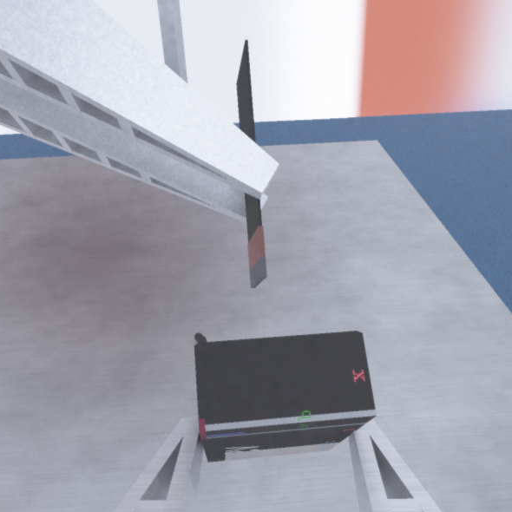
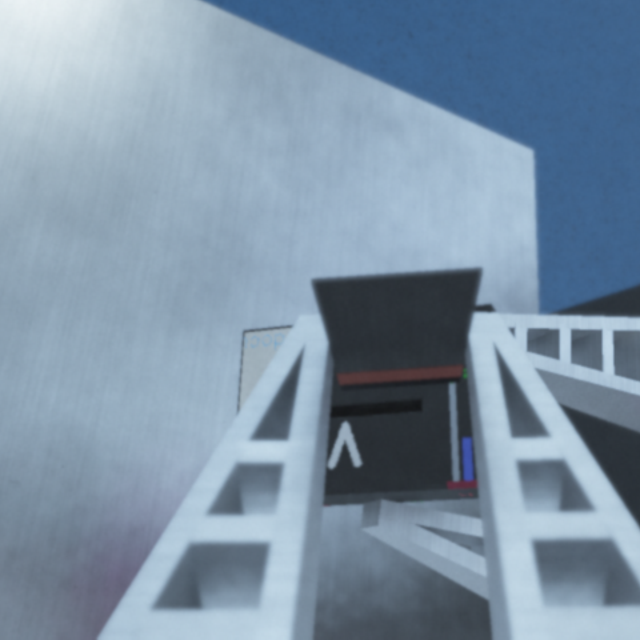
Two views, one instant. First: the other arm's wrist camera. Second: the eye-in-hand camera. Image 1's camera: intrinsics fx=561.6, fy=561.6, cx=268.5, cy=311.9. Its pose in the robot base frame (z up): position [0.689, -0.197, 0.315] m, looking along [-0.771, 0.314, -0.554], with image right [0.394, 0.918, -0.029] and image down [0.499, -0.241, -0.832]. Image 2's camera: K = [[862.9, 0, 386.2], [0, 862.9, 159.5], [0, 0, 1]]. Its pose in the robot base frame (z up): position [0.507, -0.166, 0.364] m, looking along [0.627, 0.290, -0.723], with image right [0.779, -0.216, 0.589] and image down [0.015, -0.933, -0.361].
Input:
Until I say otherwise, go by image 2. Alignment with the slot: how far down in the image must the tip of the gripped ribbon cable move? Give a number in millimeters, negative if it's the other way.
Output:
0.0

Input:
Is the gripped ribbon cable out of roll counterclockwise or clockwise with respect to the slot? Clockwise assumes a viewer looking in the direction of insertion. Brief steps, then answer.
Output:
Across its tip, its midline runs from (341, 387) to (459, 379)
Matched to the slot, that would run from (341, 384) to (459, 382)
So it's rolled about 3° counterclockwise
Final answer: counterclockwise

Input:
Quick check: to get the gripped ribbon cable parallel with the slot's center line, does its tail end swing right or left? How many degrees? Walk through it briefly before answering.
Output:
Tip at (400, 383)
30 mm back along its center line: (398, 325)
If it were straight, that would be at (330, 329)
The difference has a component of 64.7 px right
At about 7.52 px/mm, that's 64.7 / 7.52 = 8.6 mm
Its tail end leans asin(8.6 / 30) = 17° that way, so its tip points left
Final answer: left, 17°

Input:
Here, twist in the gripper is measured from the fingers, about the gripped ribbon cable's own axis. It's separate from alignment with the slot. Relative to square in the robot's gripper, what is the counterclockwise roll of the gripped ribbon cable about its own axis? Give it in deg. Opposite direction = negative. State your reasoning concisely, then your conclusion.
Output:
Across its tip, its midline runs from (341, 387) to (459, 379)
Square in the fingers, that would run from (341, 384) to (459, 382)
So it's rolled about 3° counterclockwise
Final answer: 3

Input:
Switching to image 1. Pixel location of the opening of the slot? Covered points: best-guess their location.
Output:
(262, 368)

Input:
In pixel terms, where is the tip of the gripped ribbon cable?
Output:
(258, 282)

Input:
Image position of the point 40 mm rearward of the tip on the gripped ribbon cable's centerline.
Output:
(244, 98)

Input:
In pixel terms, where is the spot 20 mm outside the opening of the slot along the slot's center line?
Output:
(254, 285)

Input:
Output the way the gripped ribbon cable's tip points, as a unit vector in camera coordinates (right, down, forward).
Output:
[0.08, 0.99, -0.06]

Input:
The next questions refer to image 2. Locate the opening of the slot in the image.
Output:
(367, 409)

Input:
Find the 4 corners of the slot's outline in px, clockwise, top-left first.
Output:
(315, 407), (420, 399), (421, 410), (315, 419)

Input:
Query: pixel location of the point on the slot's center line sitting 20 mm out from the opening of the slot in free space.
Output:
(325, 382)

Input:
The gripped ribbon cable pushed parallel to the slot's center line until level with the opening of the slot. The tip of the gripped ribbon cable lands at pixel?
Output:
(427, 404)

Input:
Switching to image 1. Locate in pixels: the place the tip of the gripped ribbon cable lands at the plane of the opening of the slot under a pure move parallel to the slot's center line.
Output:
(265, 354)
